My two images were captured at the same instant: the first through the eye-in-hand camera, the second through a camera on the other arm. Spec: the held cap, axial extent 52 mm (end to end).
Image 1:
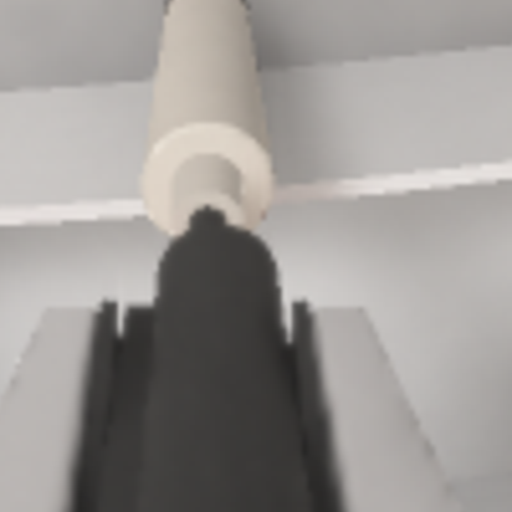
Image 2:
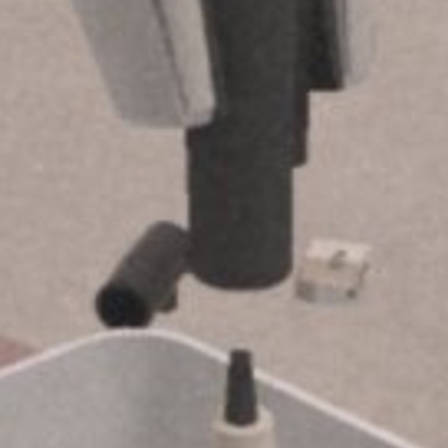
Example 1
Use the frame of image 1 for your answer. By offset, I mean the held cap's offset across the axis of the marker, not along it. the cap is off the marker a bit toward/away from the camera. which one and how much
toward, 1.4 mm
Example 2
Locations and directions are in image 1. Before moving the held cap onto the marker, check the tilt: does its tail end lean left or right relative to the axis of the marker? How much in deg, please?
0°
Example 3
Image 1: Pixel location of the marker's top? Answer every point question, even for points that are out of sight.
(208, 252)
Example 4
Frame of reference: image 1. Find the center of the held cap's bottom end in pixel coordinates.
(217, 278)
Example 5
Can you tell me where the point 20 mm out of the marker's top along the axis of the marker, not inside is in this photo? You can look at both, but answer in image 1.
(208, 333)
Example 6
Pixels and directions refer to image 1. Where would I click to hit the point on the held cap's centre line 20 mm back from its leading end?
(219, 371)
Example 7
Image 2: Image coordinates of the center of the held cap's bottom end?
(241, 271)
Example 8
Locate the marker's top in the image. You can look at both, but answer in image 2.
(240, 353)
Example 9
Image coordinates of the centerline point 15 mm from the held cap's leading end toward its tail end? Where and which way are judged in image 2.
(239, 134)
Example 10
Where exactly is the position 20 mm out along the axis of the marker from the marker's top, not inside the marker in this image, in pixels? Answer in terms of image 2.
(237, 182)
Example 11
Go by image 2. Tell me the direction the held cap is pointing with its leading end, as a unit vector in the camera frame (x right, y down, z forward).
[-0.04, 0.81, 0.58]
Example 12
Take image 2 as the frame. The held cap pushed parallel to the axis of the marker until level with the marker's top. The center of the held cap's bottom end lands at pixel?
(242, 360)
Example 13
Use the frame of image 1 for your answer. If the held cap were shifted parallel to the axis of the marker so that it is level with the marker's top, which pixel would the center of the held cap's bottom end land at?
(216, 239)
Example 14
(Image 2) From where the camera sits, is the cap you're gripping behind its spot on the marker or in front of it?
In front
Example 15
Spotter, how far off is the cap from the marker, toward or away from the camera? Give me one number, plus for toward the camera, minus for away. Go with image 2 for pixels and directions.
+1.6 mm
